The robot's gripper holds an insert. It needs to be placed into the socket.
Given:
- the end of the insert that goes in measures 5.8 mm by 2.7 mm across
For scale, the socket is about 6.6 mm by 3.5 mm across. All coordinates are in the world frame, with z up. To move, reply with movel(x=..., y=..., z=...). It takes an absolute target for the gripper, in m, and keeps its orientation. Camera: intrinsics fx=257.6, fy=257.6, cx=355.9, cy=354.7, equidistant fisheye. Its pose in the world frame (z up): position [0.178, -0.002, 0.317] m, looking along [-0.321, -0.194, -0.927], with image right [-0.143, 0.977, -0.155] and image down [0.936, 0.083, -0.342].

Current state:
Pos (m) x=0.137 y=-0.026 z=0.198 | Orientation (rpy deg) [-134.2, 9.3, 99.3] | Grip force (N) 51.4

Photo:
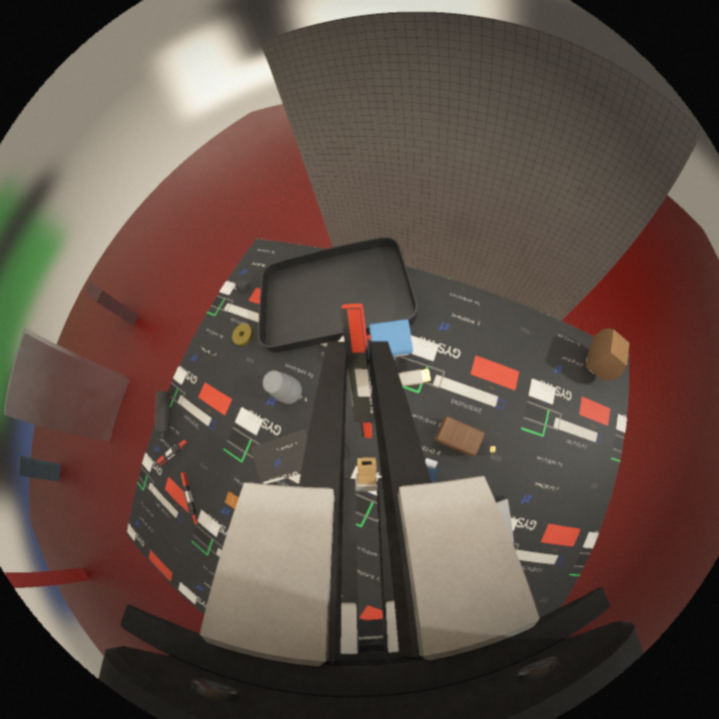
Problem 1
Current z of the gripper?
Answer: 0.198
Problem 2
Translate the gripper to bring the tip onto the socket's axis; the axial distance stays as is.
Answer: movel(x=0.142, y=-0.025, z=0.203)
